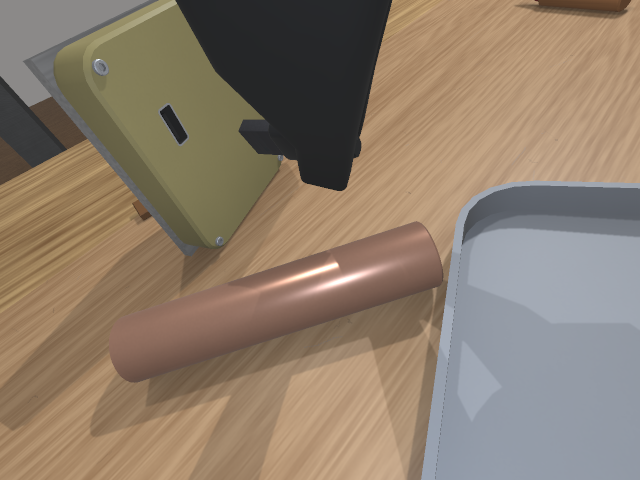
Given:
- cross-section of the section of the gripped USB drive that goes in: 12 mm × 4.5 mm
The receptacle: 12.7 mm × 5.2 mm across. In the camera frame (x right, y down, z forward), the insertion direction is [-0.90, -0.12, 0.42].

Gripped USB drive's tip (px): (250, 137)
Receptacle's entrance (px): (174, 125)
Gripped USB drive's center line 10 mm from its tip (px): (276, 138)
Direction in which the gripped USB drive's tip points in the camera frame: [-0.89, -0.16, 0.43]
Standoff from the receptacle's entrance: 30.3 mm
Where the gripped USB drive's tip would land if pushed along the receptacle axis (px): (182, 138)
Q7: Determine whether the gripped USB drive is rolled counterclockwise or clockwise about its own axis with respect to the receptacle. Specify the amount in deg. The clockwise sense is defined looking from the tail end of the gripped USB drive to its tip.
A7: 21° counterclockwise
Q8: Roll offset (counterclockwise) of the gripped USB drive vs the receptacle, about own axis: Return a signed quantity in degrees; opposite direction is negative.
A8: 21
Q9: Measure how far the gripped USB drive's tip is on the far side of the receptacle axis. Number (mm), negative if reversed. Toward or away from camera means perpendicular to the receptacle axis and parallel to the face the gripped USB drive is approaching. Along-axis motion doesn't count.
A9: 2.6
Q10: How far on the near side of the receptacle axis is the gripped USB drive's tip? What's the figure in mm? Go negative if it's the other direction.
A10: -2.6
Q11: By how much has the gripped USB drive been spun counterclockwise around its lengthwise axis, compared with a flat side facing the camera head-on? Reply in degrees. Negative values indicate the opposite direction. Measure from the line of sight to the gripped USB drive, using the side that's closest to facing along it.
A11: -36
